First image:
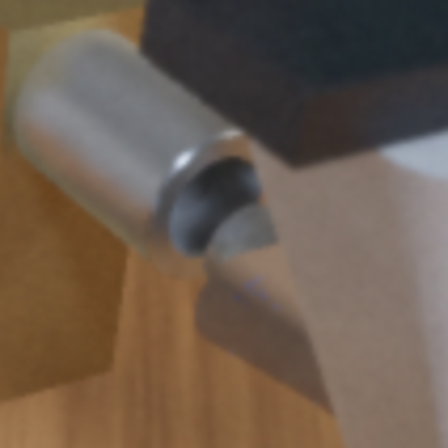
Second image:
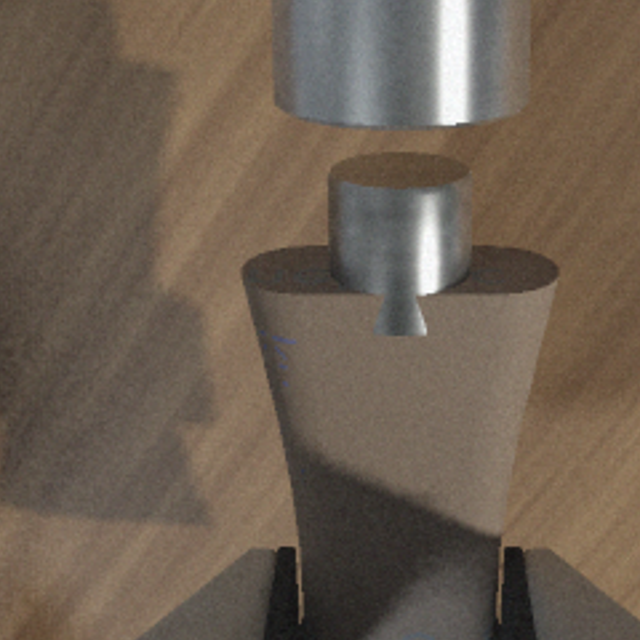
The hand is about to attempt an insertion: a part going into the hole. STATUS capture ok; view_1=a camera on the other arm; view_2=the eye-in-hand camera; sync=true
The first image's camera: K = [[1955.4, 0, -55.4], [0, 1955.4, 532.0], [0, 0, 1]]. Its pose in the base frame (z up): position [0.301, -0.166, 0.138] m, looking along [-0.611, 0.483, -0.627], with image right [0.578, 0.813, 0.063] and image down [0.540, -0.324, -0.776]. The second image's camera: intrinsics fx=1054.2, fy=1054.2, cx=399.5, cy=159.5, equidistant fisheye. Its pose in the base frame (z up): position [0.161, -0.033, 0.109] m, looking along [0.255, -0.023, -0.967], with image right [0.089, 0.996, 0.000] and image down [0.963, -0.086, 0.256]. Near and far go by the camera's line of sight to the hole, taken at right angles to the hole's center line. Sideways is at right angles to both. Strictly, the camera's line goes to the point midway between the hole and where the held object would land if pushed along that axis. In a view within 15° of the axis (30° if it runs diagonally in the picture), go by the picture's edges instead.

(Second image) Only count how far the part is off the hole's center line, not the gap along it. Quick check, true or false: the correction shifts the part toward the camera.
True
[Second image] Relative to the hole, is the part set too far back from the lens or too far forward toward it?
Too far back from the lens, 1.8 mm.
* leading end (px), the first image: [242, 247]
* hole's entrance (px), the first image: [216, 208]
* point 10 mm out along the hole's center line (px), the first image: [275, 254]
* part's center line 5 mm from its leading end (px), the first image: [272, 270]
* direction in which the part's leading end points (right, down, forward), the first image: [-0.50, -0.57, 0.65]
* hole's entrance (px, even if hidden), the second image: [401, 103]
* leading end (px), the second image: [400, 169]
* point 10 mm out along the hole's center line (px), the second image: [401, 243]
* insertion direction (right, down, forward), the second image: [0.00, -0.97, -0.26]
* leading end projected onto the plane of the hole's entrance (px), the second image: [400, 97]
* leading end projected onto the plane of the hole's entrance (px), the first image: [212, 224]
